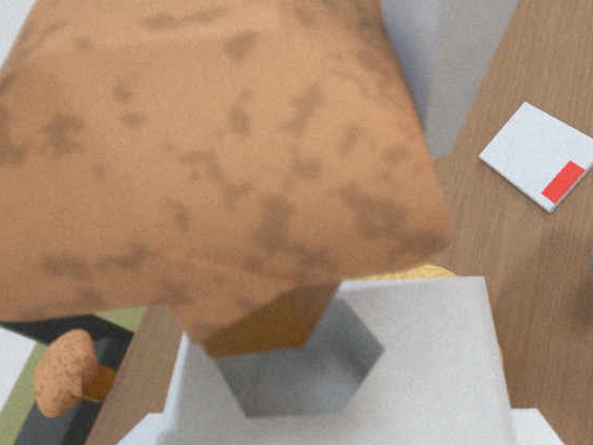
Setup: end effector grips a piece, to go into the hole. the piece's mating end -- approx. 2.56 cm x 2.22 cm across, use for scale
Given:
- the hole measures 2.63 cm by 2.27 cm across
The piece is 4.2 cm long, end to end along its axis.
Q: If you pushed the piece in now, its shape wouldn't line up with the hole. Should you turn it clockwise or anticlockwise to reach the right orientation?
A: Turn it clockwise.
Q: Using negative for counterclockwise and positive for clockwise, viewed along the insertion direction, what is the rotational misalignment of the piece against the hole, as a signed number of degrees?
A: -6°
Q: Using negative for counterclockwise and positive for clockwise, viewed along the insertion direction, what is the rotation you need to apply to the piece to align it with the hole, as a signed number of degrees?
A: +6°
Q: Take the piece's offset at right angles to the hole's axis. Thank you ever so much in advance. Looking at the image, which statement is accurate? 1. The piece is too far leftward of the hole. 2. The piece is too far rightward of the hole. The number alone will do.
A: 1
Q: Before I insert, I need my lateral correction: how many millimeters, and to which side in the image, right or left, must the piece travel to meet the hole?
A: 4.0 mm, right
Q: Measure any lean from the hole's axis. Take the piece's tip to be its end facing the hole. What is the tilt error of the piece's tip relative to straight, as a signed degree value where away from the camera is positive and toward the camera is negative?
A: +2°
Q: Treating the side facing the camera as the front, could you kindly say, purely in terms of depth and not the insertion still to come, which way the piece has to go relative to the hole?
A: Toward the front
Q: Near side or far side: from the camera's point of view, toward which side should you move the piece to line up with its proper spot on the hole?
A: Near side
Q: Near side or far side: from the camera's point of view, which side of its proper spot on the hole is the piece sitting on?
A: Far side
